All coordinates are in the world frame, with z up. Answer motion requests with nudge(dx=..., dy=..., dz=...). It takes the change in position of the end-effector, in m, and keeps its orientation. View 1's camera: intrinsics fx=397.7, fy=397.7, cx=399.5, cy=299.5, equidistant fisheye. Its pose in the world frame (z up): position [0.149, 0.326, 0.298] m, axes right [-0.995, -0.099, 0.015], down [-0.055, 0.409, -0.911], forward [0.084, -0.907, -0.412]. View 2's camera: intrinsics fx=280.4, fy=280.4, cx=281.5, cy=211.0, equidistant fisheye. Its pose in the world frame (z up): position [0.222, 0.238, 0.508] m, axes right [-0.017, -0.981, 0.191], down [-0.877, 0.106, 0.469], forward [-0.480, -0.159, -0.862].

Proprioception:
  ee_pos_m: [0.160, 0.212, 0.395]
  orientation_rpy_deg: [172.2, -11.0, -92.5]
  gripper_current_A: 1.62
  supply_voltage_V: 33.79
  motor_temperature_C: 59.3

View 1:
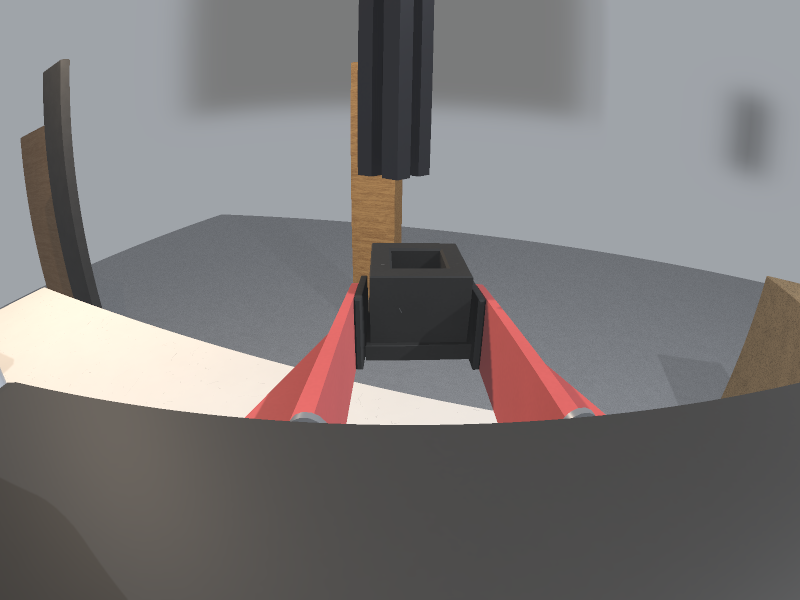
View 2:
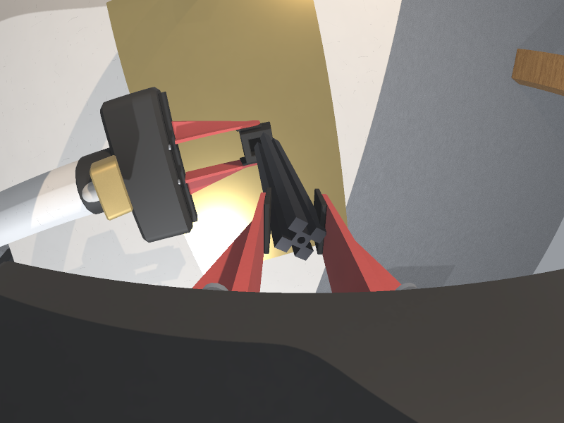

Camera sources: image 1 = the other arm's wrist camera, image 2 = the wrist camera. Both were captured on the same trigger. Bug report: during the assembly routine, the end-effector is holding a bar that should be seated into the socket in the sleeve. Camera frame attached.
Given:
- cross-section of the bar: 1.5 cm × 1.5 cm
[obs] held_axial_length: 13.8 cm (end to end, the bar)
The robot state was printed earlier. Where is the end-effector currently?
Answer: [0.160, 0.212, 0.395]
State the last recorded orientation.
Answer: [172.2, -11.0, -92.5]
